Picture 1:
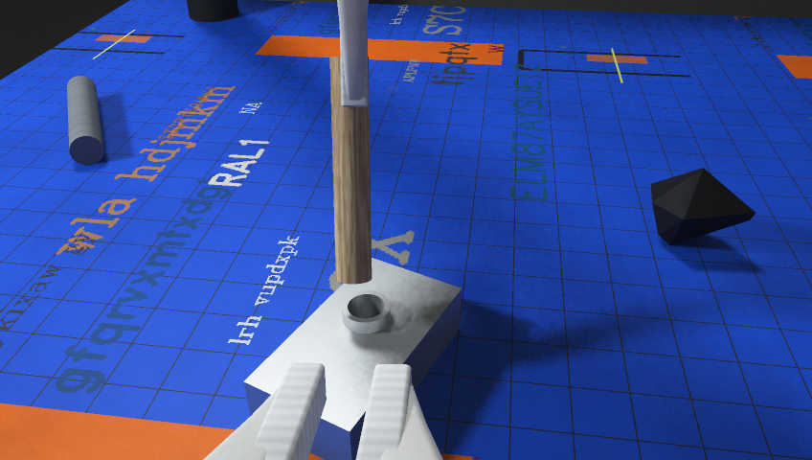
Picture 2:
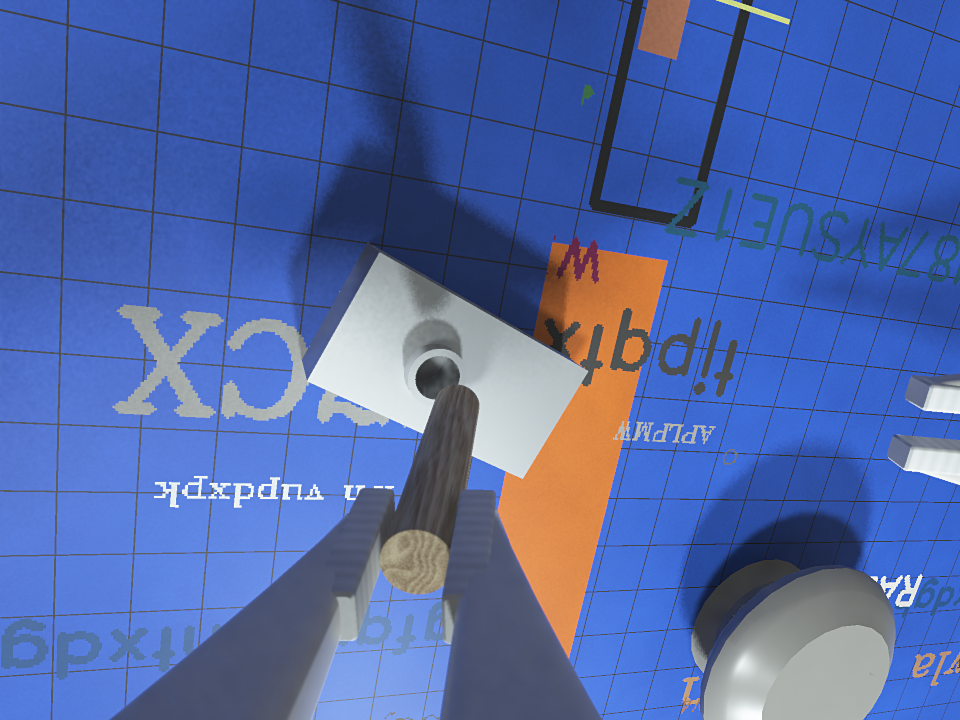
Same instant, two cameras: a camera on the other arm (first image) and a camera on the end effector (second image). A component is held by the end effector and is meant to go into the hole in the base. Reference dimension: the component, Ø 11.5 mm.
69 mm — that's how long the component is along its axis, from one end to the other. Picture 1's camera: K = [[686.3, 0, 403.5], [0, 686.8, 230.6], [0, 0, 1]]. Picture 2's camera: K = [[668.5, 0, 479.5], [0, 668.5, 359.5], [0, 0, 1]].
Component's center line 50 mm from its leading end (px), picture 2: [431, 503]
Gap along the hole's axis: 12.9 mm

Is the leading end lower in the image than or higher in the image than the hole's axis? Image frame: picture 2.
Lower
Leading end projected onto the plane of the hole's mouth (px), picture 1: [355, 309]

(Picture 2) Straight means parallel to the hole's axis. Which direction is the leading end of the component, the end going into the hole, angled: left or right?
right

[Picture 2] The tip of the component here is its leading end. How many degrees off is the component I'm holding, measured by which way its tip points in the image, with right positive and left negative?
22°
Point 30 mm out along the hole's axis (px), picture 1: [362, 231]
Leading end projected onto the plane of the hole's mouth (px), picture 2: [443, 389]
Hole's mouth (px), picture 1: [366, 306]
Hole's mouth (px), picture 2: [437, 377]
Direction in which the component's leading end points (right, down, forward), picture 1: [0.00, 0.97, 0.22]
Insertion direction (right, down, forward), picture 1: [0.01, 0.82, 0.57]
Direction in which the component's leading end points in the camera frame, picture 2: [0.06, -0.29, 0.96]
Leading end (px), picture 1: [353, 278]
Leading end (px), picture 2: [456, 405]
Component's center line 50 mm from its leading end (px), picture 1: [350, 120]

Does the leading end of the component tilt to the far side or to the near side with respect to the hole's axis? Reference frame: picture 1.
Near side

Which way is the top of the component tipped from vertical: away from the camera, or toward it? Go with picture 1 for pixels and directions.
away
